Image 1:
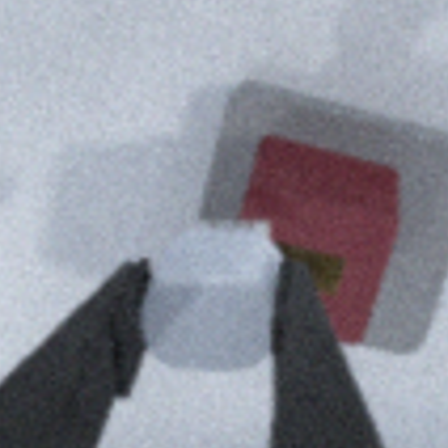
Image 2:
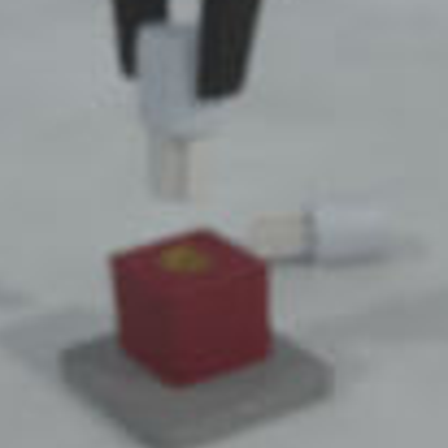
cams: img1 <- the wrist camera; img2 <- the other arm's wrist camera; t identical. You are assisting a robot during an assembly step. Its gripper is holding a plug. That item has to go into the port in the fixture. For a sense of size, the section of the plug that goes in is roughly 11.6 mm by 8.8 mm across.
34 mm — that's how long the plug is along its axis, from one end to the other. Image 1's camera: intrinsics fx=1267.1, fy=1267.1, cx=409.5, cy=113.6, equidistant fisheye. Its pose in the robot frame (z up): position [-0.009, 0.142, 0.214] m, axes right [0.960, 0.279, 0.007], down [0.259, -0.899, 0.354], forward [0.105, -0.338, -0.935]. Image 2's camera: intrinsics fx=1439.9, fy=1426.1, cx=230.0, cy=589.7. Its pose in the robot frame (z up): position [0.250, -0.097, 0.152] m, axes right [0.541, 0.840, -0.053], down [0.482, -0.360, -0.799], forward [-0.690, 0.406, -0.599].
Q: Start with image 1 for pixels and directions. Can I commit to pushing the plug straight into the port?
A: No. Tilt the plug's rear end 7 deg away from the camera, pivoting on its tip. Turn it 16 deg clockwise, as seen from its rear end. Shift the plug 12.6 mm right and 6.7 mm away from the camera. Then guide it straight in.

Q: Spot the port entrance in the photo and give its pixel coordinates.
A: (305, 268)

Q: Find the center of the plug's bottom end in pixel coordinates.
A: (232, 240)

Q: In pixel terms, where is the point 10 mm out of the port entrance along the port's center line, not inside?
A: (301, 297)

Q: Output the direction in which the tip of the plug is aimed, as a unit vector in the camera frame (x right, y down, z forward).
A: [-0.04, -0.24, 0.97]

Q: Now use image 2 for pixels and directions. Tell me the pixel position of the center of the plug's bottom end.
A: (177, 194)

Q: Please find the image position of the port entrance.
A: (187, 259)

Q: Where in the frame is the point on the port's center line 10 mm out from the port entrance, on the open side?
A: (184, 213)

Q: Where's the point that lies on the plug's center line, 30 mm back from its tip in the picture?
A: (181, 50)

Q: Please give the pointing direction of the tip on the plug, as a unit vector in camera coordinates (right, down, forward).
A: [-0.05, 0.84, 0.54]

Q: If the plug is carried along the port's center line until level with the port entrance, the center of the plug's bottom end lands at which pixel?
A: (179, 232)

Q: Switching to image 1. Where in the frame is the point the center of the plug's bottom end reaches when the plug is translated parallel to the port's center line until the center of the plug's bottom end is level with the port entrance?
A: (238, 217)

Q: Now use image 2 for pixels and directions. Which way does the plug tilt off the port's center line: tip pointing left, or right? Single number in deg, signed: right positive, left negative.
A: -6

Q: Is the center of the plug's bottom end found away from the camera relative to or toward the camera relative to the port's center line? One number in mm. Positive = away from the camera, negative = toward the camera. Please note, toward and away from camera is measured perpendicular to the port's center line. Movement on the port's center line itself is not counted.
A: 14.2

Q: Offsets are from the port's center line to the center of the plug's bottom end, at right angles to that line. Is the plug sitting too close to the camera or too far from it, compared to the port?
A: Too far
